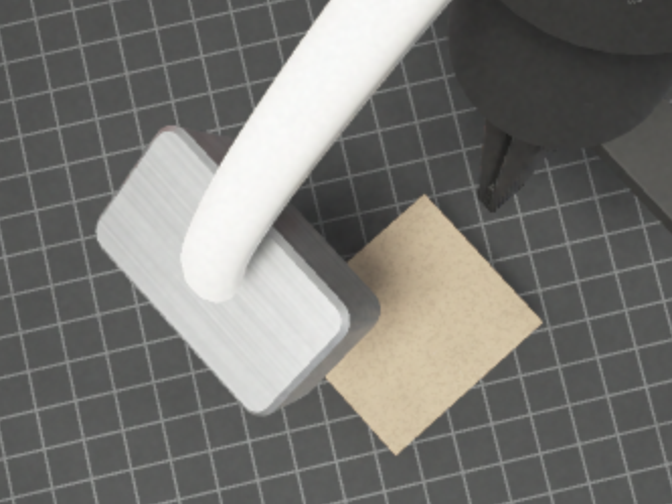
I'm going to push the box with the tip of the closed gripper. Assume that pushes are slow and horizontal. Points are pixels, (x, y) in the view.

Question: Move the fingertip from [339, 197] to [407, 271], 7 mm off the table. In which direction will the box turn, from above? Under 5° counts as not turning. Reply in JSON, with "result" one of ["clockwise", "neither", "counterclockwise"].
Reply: {"result": "clockwise"}
